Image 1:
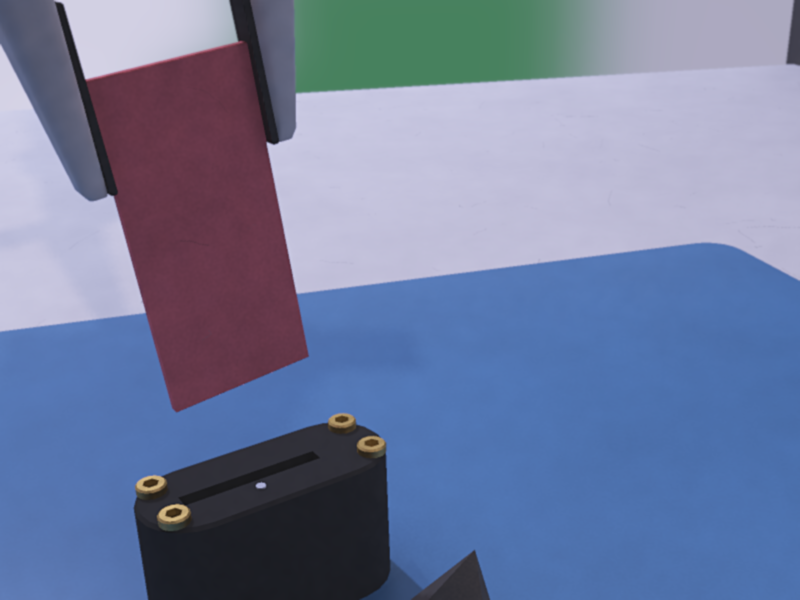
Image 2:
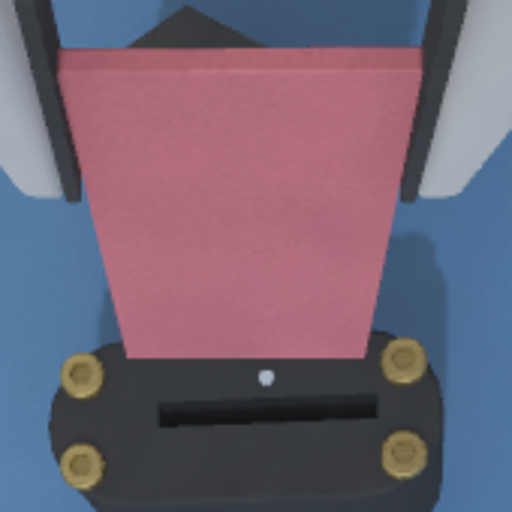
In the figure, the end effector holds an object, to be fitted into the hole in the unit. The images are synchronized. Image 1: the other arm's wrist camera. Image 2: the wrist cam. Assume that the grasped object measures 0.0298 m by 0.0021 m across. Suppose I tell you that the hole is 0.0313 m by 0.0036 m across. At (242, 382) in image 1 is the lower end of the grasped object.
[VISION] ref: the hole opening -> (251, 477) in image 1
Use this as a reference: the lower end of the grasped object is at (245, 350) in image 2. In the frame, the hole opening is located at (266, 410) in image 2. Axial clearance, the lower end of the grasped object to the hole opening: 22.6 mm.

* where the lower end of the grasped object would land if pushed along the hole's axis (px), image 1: (252, 477)
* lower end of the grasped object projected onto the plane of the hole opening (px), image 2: (266, 407)
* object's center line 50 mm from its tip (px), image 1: (186, 145)
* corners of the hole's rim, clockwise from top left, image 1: (178, 497), (312, 451), (320, 458), (184, 505)
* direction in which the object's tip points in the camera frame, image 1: [0.13, 0.89, 0.44]
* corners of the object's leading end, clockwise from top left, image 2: (127, 342), (364, 341), (364, 358), (127, 359)
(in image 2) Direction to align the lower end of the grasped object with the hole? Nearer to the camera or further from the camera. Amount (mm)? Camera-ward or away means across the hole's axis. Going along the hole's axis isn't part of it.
0 mm
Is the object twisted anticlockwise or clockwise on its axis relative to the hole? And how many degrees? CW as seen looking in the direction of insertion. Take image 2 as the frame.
0 degrees
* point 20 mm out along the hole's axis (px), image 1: (243, 393)
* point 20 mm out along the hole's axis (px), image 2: (248, 360)
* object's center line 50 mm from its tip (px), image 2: (241, 153)
